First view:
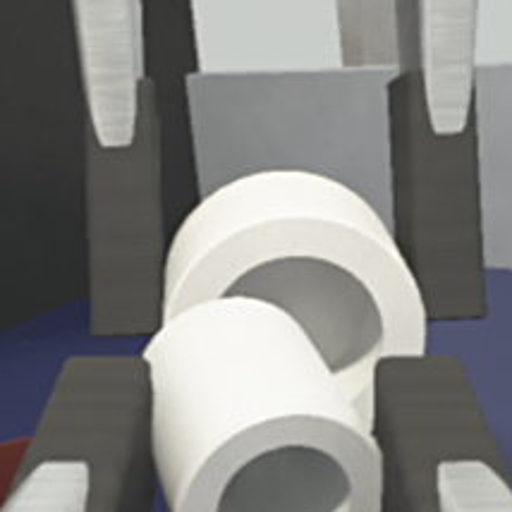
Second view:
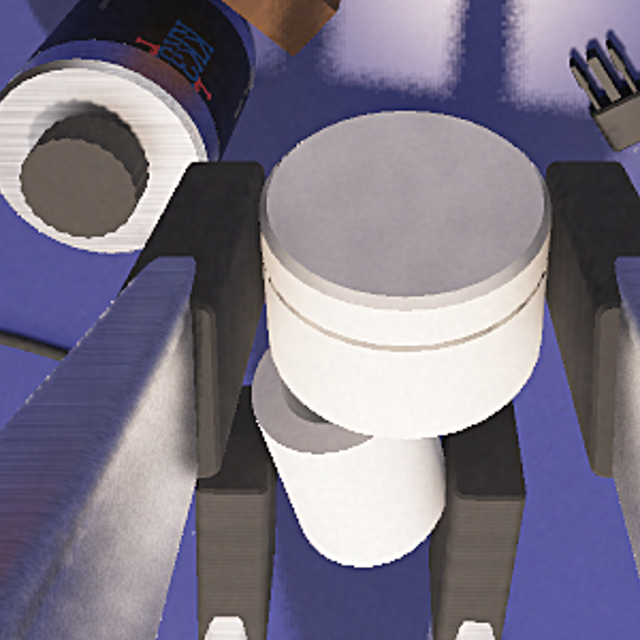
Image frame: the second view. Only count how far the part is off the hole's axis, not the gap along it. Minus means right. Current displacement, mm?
11 mm
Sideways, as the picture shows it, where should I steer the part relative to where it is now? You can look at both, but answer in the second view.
Further right
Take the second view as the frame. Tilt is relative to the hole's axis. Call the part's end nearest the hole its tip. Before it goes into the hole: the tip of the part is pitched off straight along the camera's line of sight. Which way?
Toward the lens
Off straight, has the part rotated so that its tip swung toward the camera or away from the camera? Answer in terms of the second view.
Toward the camera
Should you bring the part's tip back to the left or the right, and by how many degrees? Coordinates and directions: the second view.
The right, 11°
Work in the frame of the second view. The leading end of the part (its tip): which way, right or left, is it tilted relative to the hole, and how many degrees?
Left, 11°
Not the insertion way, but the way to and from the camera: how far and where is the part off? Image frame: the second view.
1 mm too far from the camera
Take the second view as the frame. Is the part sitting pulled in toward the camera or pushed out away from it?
Pushed out away from the camera, 1 mm.
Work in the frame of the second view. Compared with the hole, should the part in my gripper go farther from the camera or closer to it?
It should go closer to the camera.
